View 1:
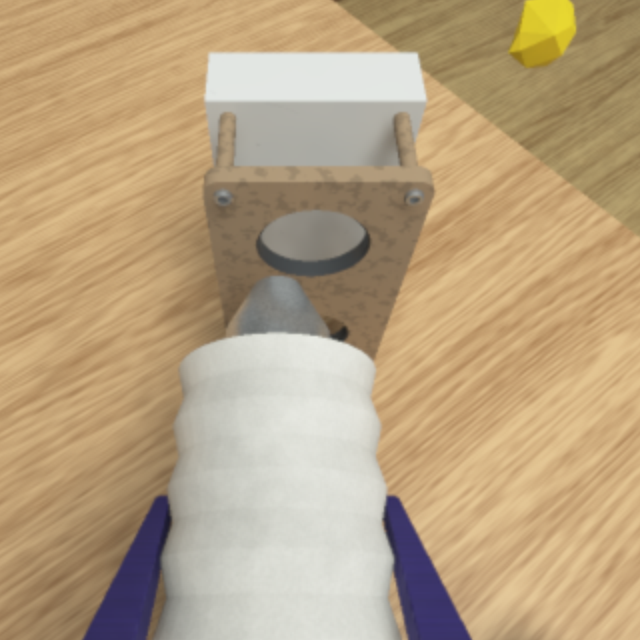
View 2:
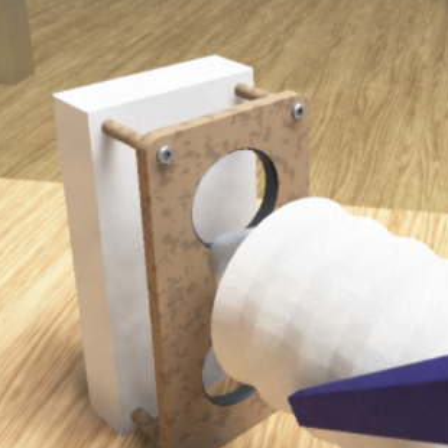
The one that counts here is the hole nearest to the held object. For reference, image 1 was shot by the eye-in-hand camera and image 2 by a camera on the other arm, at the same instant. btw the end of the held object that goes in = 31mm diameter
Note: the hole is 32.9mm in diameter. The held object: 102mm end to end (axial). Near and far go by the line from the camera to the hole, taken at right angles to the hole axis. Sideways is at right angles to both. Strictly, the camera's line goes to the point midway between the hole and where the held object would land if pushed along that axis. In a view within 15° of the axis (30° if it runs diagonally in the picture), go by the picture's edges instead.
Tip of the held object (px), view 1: [277, 288]
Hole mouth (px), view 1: [313, 246]
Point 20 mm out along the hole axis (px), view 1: [315, 303]
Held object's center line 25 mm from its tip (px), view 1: [277, 361]
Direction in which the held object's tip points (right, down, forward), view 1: [0.00, -0.86, 0.52]
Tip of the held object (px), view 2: [226, 253]
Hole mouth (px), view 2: [237, 200]
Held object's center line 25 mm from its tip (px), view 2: [280, 285]
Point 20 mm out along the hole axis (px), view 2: [279, 221]
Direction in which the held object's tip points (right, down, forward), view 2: [-0.73, -0.27, 0.63]
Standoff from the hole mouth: 8.0 mm
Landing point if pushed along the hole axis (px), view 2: [210, 244]
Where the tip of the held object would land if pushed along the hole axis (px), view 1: [277, 267]

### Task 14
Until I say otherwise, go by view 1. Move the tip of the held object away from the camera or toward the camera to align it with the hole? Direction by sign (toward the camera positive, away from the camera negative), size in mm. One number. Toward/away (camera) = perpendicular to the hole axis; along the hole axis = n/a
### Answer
11.2

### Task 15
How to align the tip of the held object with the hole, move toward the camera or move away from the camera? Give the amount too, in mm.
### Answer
11.2 mm toward

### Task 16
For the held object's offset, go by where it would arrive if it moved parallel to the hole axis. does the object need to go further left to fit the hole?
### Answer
no

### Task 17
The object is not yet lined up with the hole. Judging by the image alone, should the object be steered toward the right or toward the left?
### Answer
Toward the right

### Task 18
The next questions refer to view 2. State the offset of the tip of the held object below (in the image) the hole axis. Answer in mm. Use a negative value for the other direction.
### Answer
16.0

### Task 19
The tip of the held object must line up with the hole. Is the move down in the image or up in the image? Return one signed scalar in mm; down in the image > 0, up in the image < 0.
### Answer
-16.0
